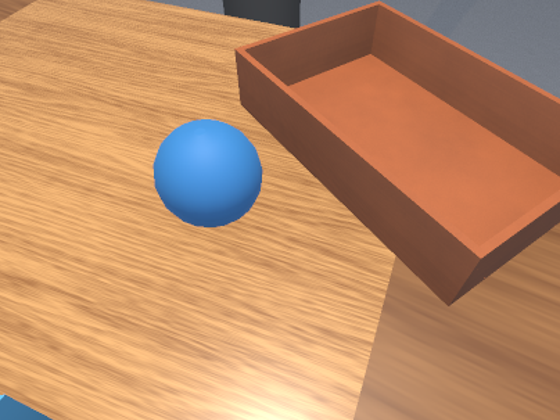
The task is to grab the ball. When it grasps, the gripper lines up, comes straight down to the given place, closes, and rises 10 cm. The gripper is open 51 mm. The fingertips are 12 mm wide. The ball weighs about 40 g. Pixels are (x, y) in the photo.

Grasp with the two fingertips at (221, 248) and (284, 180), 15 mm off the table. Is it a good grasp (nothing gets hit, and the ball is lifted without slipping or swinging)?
No
